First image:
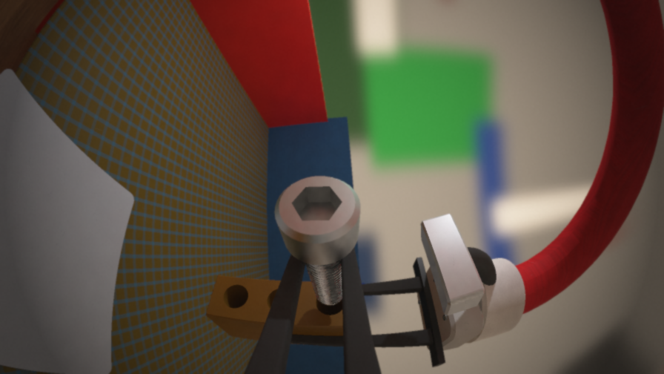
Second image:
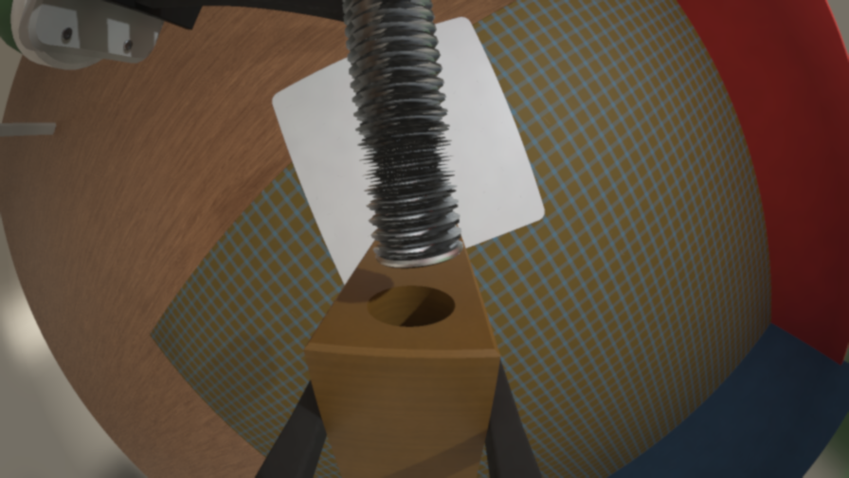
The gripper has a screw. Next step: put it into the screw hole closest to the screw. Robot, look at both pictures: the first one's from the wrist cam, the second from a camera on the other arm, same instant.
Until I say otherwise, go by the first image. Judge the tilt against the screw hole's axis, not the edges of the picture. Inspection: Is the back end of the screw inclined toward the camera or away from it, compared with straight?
The back end is inclined 7° toward the camera.
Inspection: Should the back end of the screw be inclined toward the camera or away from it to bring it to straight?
The back end should be inclined 7° away from the camera.
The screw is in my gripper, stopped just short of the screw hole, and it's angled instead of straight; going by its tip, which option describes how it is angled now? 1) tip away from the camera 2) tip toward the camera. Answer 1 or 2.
1
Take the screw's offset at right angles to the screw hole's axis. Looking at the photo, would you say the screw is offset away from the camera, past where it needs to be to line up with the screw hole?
Yes
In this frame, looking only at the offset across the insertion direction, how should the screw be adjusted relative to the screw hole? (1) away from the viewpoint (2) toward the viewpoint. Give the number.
2
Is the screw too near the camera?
No
